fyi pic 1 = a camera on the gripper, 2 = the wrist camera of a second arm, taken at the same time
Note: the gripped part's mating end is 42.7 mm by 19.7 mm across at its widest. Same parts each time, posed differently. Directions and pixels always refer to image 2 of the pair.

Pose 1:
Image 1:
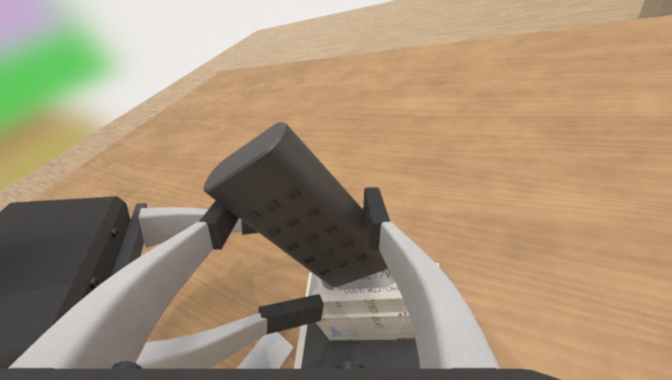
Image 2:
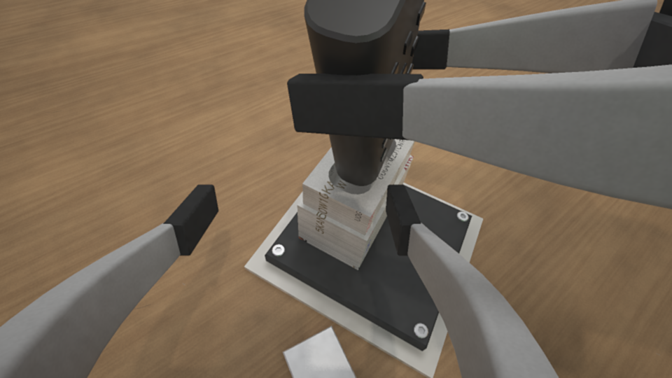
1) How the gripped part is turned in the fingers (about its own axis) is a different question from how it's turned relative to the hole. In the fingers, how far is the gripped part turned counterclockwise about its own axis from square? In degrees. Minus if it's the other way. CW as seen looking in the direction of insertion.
-1

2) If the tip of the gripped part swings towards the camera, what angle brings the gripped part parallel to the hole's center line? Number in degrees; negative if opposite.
+18

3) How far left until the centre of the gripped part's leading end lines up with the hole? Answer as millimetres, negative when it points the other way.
+0.8

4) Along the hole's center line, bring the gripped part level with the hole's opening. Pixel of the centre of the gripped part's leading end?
[366, 155]

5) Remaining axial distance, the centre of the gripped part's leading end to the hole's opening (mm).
7.9 mm

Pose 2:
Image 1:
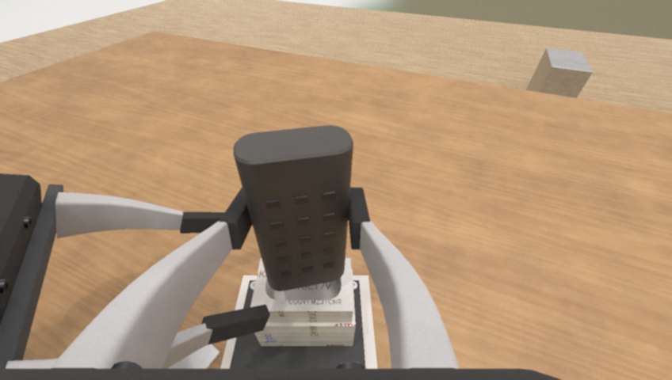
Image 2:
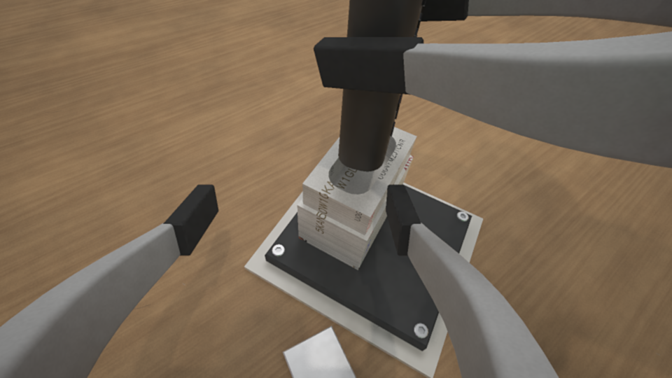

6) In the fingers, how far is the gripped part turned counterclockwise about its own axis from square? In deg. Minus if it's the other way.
+13

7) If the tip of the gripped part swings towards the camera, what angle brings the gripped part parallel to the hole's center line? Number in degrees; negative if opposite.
-1

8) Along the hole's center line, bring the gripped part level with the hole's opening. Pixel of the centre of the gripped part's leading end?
[364, 154]

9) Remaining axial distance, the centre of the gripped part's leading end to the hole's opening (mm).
11.5 mm

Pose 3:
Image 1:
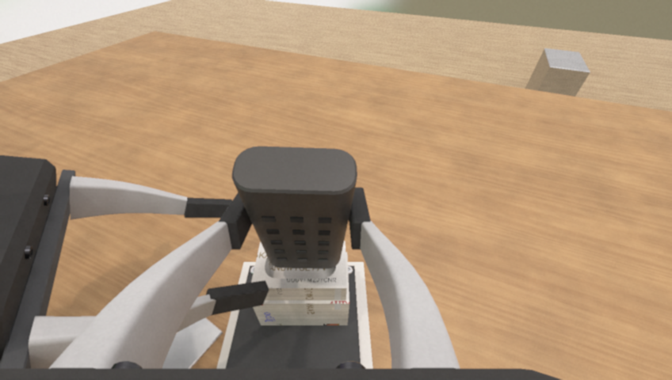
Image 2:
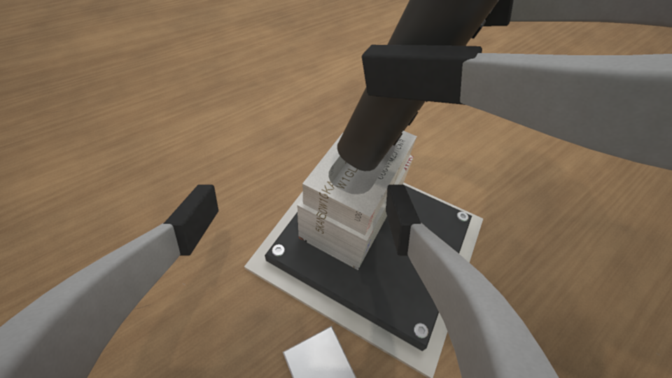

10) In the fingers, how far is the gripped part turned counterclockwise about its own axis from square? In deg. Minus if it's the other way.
0

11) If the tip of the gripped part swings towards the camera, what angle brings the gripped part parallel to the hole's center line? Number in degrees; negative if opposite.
+2

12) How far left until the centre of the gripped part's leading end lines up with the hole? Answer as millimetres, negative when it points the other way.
+0.8

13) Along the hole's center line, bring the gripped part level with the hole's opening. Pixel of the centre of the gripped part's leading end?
[366, 153]

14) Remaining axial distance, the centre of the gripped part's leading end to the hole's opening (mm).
11.4 mm

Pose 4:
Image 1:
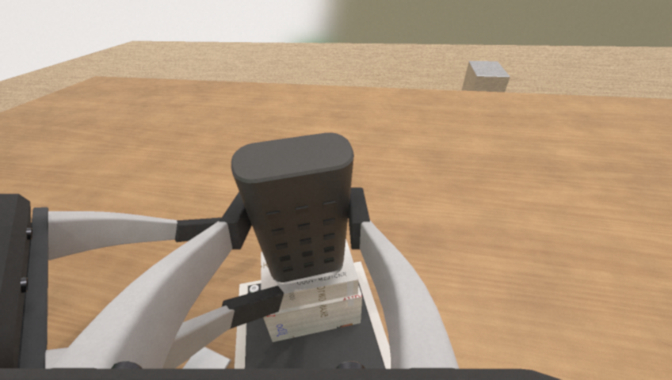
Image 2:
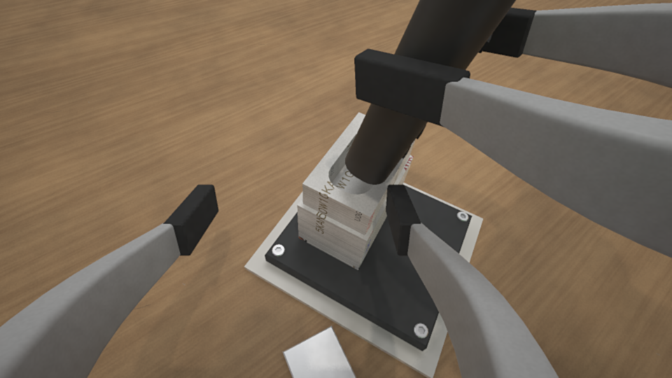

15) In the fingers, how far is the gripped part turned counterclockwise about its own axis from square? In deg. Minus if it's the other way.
+13

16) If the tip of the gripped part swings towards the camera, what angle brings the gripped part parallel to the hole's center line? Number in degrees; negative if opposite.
+3

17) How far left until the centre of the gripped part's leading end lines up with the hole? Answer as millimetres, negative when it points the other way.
+5.3

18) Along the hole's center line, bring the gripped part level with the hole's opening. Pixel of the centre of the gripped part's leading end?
[374, 162]

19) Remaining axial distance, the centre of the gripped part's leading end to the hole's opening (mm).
10.5 mm

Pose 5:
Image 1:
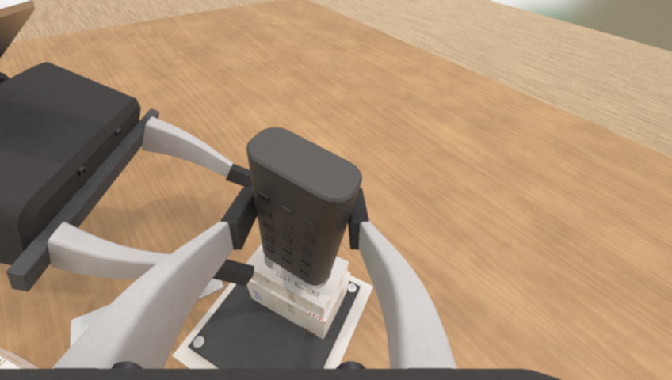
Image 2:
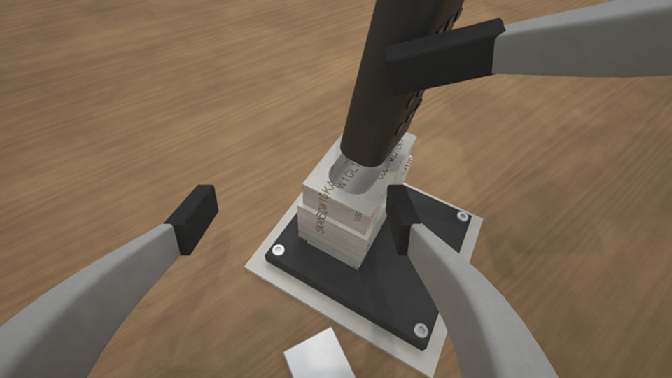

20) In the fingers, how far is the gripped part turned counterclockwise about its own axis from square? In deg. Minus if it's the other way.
-30

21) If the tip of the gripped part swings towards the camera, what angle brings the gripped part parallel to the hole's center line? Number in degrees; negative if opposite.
-5

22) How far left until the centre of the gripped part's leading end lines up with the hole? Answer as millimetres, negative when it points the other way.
+3.2

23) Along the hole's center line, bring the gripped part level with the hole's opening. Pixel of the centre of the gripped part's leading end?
[370, 157]

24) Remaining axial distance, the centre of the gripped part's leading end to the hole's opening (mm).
13.7 mm
